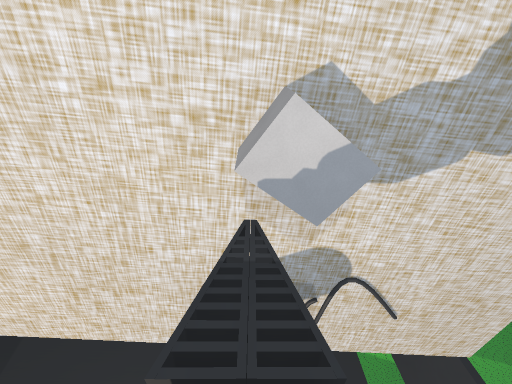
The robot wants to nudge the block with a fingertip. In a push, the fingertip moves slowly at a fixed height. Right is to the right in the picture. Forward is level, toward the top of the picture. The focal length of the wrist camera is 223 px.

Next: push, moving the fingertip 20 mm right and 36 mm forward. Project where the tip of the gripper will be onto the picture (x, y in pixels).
[288, 167]

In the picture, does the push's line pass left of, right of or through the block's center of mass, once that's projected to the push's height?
Left of it

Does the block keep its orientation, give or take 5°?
No
